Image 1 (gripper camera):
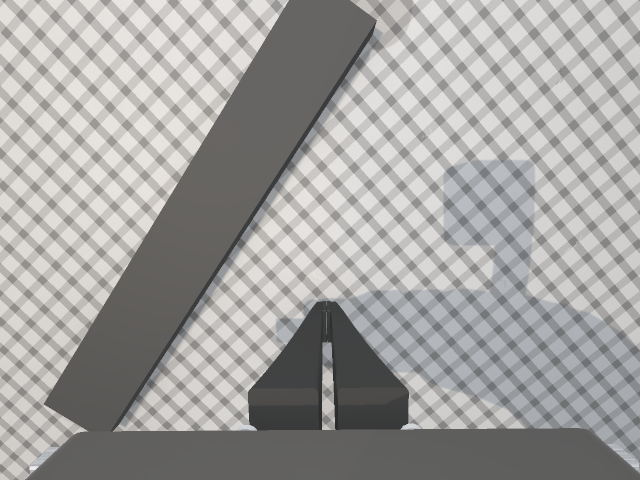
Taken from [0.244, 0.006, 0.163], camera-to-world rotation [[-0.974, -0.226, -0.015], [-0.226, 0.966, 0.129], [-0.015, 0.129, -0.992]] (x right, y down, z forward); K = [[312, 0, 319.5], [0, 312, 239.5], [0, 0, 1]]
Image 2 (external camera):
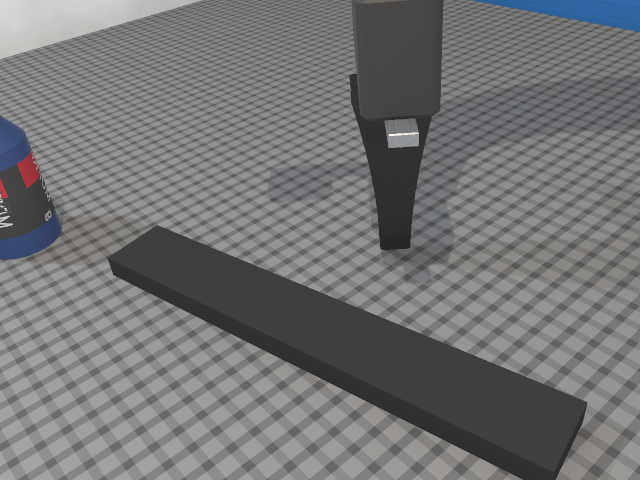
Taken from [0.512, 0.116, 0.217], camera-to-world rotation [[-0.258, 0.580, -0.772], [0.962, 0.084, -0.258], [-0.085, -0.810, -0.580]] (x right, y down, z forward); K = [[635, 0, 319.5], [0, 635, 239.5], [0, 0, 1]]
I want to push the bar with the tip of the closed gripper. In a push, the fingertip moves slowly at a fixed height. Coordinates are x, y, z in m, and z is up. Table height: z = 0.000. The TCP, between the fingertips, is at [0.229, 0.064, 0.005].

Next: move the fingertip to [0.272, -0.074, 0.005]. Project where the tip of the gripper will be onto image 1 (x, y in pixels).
[305, 18]

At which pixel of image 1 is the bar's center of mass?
[200, 227]

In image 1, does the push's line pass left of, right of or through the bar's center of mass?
Right of it

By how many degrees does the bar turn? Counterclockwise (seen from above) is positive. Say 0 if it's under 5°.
13

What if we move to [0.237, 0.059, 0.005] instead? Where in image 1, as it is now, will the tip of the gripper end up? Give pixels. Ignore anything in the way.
[313, 302]
